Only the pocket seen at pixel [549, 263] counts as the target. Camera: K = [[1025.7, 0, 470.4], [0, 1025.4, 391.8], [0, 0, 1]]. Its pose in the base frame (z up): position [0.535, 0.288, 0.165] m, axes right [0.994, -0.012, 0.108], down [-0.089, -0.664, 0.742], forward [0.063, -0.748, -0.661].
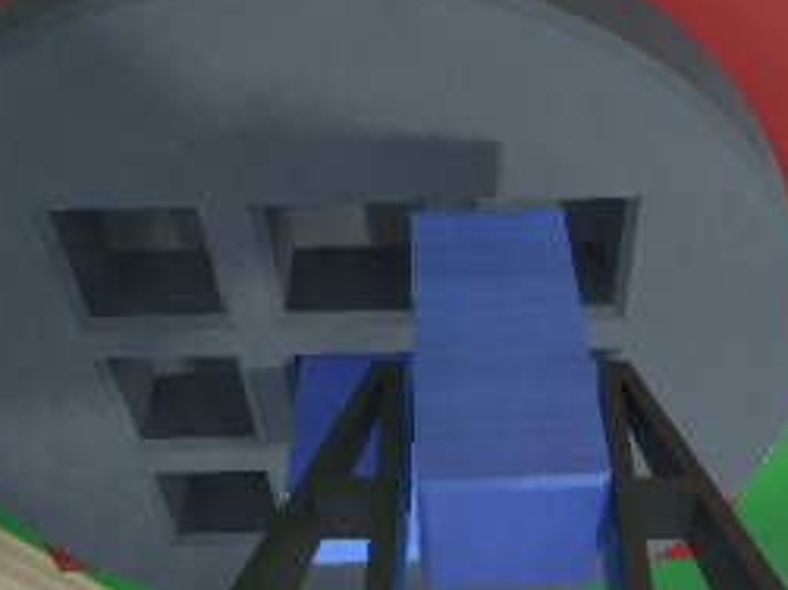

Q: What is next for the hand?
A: Tilt the grasped block's rear end 2 degrees to the left, pivoting on its tip. Move the grasped block 10 mm to the right and 14 mm away from the viewer. Then guide it straight in.
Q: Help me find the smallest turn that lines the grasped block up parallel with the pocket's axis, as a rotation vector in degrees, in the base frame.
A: [1, -2, 0]
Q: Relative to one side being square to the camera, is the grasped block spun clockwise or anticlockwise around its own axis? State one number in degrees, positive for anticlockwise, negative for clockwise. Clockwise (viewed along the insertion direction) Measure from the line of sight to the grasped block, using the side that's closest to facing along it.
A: -5
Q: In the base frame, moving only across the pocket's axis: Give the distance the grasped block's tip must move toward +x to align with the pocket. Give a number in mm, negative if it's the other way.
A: 11
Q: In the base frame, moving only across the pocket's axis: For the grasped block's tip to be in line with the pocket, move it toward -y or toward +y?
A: -y
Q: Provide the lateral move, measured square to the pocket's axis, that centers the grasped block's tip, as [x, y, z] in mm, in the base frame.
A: [10.8, -12.9, 1.0]
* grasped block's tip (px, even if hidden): [485, 265]
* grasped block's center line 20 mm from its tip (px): [495, 363]
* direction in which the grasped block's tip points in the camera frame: [-0.05, -0.73, 0.68]
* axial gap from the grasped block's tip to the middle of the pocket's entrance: 15 mm
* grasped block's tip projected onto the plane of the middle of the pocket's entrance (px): [482, 201]
